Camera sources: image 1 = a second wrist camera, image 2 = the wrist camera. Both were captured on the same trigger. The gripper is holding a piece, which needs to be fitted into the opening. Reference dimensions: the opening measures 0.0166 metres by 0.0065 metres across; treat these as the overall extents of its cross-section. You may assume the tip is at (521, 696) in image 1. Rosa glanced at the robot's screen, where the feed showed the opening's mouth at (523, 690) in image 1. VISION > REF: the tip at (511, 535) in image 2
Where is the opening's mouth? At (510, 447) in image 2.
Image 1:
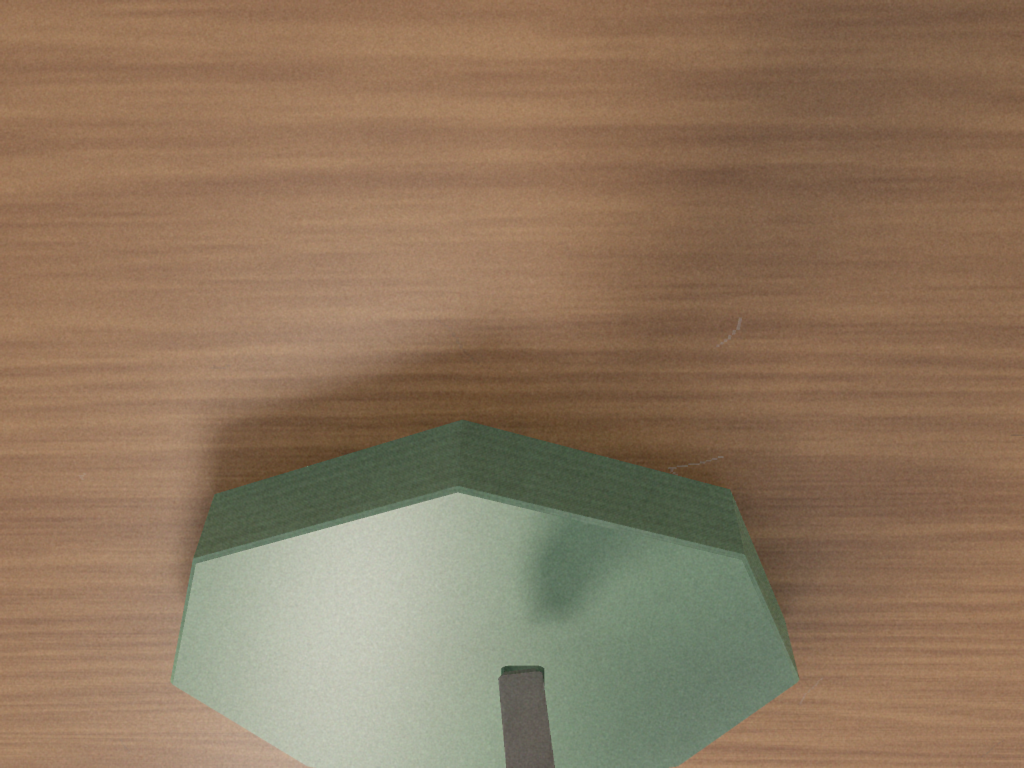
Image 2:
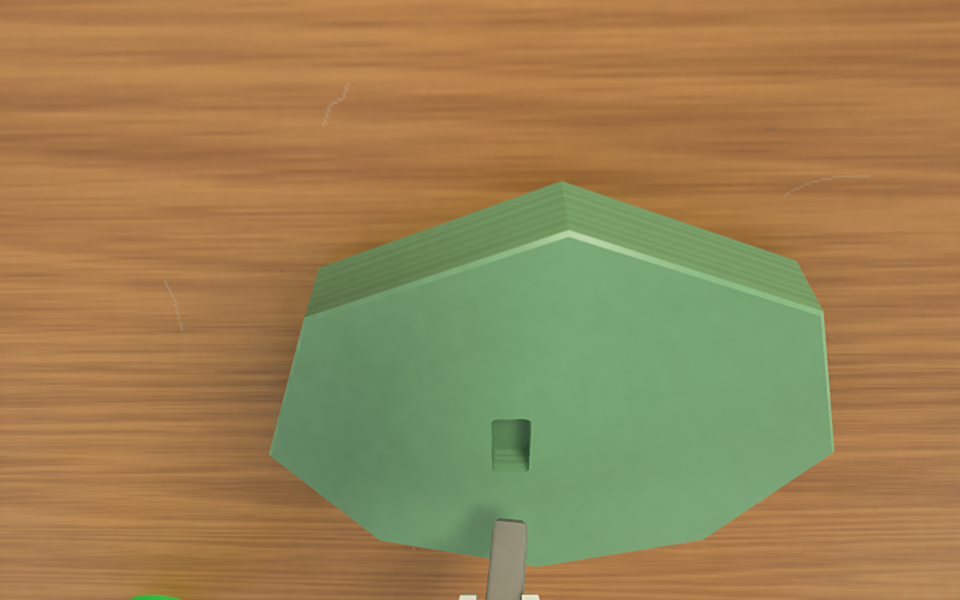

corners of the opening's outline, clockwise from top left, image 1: (500, 665), (544, 665), (544, 713), (504, 713)
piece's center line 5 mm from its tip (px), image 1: (525, 733)
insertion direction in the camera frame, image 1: [0.01, -0.71, 0.71]
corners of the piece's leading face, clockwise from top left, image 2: (499, 517), (522, 519), (521, 551), (500, 549)
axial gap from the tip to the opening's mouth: 8 mm
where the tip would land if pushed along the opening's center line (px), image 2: (510, 493)
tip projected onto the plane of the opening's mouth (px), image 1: (521, 640)
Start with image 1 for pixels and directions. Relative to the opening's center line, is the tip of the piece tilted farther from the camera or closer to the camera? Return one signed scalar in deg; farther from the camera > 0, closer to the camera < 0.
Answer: 2.8
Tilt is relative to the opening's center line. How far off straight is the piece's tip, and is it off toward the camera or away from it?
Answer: 2.8°, away from the camera
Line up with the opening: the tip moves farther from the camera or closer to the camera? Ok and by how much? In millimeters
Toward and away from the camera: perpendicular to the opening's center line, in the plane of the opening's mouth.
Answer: farther, 16 mm
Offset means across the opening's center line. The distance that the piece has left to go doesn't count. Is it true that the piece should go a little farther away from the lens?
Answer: Yes
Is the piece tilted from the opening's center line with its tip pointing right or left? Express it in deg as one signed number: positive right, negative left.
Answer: -6.1
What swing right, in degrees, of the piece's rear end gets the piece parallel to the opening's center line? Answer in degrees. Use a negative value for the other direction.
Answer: -6.1
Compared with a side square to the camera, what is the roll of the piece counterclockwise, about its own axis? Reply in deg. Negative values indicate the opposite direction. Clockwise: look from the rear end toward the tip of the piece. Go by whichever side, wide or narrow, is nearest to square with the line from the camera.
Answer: -0.9
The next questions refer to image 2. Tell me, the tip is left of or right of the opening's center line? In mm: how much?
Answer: 0 mm
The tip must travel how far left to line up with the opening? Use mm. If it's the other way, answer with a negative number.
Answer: 0
